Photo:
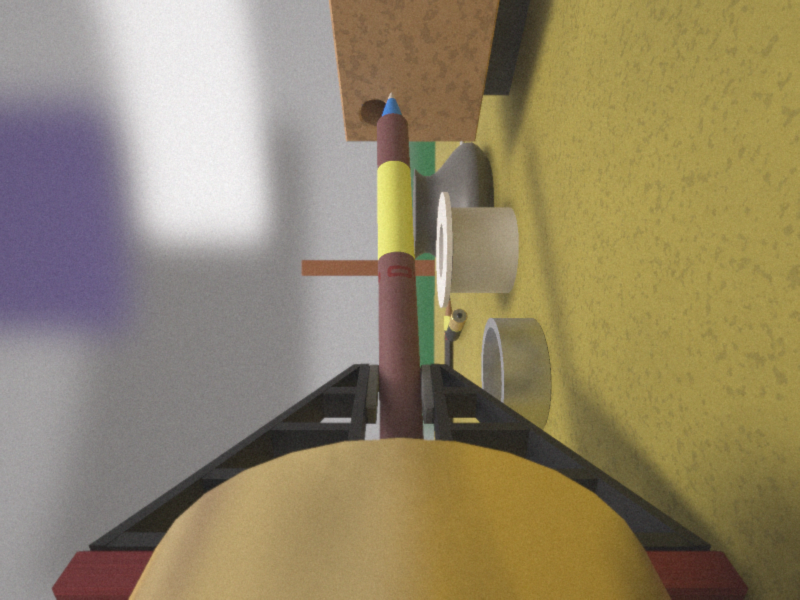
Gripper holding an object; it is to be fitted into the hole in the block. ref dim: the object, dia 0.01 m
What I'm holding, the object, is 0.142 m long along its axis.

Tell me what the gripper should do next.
Tilt the object's back end 5° toward the viewer, pivoting on its leading end. Shift the object 5.2 mm to the left and 9.5 mm away from the viewer. Then guide it straight in.
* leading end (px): [391, 93]
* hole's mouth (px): [375, 114]
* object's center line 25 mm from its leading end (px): [393, 149]
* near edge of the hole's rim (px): [375, 100]
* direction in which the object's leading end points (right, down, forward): [-0.03, -0.89, 0.45]
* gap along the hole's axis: 1.8 mm
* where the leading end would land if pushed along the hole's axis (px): [391, 90]
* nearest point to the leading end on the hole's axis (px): [375, 117]
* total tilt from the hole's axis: 5°
